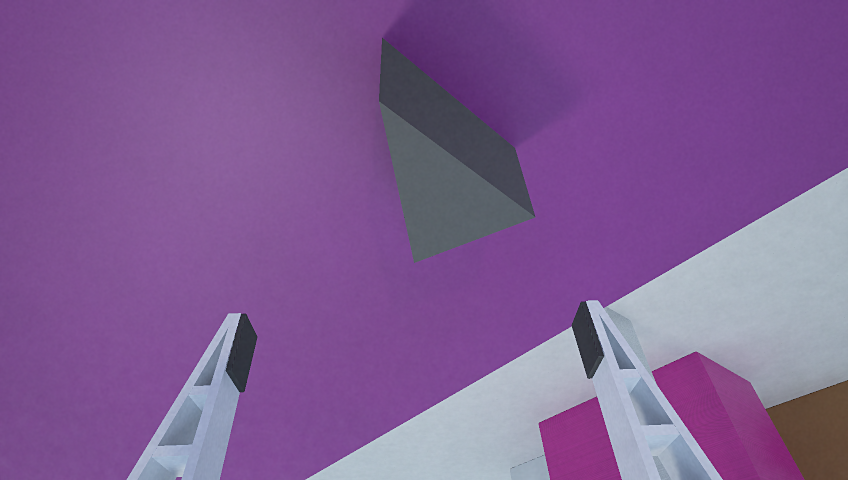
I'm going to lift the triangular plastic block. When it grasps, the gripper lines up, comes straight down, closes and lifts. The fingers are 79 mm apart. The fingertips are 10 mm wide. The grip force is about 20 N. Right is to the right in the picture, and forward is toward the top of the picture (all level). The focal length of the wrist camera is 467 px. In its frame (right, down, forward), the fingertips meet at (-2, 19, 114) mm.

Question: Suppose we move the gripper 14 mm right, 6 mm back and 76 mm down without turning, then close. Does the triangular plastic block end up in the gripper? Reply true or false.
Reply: true

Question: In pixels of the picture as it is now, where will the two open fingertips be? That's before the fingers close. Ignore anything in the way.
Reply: (339, 157) and (554, 151)
